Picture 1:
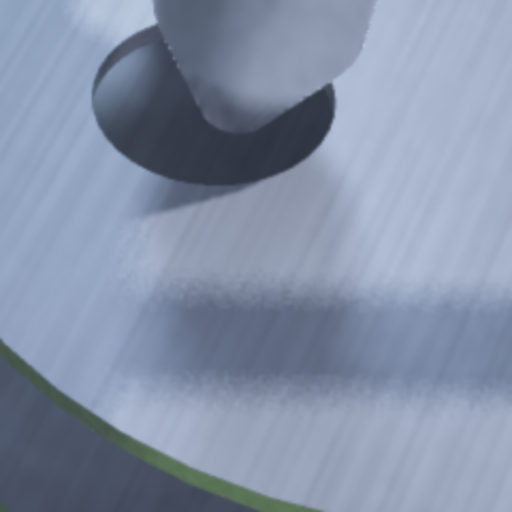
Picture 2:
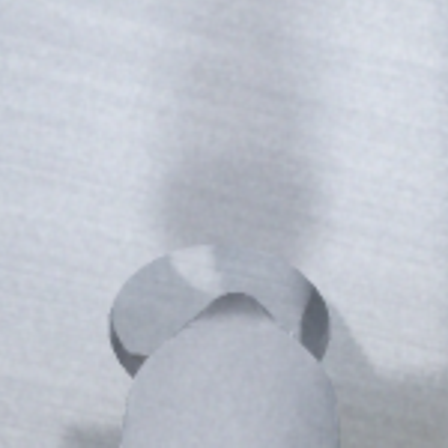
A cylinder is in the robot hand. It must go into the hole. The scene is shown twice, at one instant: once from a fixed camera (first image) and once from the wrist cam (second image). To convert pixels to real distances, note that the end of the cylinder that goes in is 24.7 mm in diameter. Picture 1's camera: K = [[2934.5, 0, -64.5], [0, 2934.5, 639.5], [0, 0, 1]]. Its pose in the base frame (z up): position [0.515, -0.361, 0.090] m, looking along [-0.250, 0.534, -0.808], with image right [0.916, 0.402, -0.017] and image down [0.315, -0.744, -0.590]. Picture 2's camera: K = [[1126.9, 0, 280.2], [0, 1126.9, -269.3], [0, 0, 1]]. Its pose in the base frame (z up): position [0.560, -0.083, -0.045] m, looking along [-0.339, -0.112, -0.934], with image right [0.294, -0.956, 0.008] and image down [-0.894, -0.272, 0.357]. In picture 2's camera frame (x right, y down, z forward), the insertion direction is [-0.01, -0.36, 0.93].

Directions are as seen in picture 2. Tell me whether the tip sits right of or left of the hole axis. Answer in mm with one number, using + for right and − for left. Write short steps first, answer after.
Tip at [235, 319], hole at [219, 330]
Gap along the axis ≈ 0.7 mm
Pushed straight in, it lands at [236, 315]
Its miss has a component of 15.8 px right
Scale that way ≈ 7.68 px/mm
Offset = 15.8 / 7.68 = 2.1 mm
So: 2.1
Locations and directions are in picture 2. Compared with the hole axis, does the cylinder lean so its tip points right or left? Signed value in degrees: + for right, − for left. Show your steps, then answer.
Tip at [235, 319]
10 mm back along its center line: [233, 381]
If it were straight, that would be at [233, 389]
The difference has a component of 0.5 px left
At about 8.27 px/mm, that's 0.5 / 8.27 = 0.1 mm
Its tail end leans asin(0.1 / 10) = 1° that way, so its tip points right
So: 1
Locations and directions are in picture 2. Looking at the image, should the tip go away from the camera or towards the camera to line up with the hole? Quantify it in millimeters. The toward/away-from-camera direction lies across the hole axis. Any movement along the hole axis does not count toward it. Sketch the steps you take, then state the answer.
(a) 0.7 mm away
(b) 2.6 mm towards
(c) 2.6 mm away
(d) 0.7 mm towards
Picture 2: tip at [235, 319], hole at [219, 330]
Picture 1: tip at [234, 108], hole at [213, 98]
Let g be the gap along the axis, d the offset away from picture 2's camera, and s the offset to the right in picture 2
s ≈ 2.1 mm
In picture 2 it looks -1.2 mm out along the axis: 0.75 g + 0.66 d - 0.01 s = -1.2
In picture 1 it looks 2.5 mm across the axis (right is positive): -1.0 d - 0.05 s = 2.5
Solving: g = 0.7 mm, d = -2.6 mm
So: c
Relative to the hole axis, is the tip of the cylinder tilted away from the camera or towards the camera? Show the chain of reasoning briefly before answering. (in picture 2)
Tip at [235, 319]
10 mm back along its center line: [233, 381]
If it were straight, that would be at [233, 389]
The difference has a component of 7.9 px towards the camera
At about 6.02 px/mm, that's 7.9 / 6.02 = 1.3 mm
Its tail end leans asin(1.3 / 10) = 7° that way, so its tip points away from the camera
So: away
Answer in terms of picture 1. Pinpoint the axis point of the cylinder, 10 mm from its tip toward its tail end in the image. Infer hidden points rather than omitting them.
[251, 46]
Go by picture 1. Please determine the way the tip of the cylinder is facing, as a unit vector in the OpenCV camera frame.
[-0.11, 0.57, 0.81]
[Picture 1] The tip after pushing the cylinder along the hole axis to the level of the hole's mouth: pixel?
[233, 112]
